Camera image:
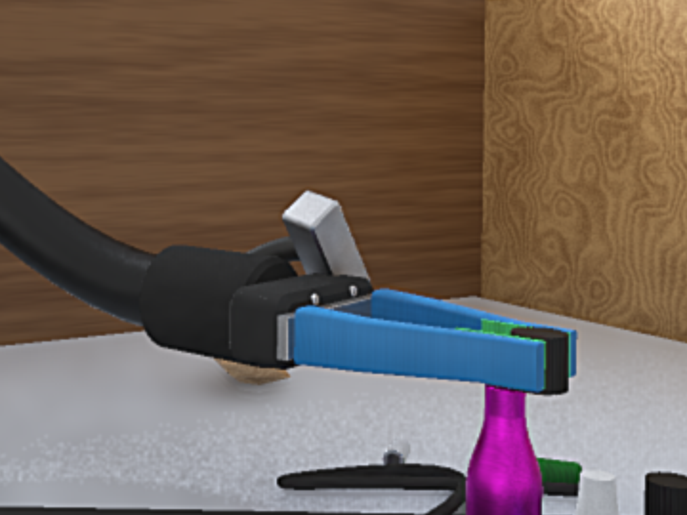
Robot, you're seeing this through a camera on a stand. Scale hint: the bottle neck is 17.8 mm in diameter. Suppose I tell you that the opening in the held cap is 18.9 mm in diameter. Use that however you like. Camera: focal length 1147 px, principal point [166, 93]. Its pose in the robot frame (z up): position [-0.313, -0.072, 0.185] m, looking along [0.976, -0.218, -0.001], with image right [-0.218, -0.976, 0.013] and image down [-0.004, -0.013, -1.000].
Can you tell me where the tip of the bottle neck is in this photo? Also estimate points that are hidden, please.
[505, 385]
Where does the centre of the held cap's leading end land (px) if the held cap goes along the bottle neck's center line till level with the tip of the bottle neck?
[538, 395]
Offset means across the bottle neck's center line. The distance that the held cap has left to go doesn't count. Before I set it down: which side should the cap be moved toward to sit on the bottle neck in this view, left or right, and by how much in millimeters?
Left, 13.9 millimeters
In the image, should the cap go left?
Yes
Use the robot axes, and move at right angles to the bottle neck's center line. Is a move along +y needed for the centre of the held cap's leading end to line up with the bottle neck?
yes
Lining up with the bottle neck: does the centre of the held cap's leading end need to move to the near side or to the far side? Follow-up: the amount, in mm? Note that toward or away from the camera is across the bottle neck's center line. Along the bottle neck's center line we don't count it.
Unclear from this view: probably between 11.0 mm to the far side and 26.0 mm to the far side. A closer look or another angle would help.
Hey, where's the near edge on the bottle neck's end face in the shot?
[505, 390]
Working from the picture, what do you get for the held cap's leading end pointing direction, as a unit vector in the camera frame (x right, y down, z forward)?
[-0.01, 1.00, 0.00]
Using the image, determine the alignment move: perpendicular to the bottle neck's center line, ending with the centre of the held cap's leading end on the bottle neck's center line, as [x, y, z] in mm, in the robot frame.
[18.6, 5.3, 0.0]
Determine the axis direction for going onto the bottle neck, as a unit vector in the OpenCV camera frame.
[-0.01, 1.00, 0.00]
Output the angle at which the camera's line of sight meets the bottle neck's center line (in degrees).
76°
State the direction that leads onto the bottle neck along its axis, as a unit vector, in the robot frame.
[0.00, 0.00, -1.00]
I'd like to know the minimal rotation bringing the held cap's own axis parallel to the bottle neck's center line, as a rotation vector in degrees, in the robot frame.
[0, 0, 0]
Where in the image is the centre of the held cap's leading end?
[538, 388]
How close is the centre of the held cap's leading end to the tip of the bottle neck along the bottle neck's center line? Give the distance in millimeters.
3.3 mm
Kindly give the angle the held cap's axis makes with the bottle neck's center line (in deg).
0°
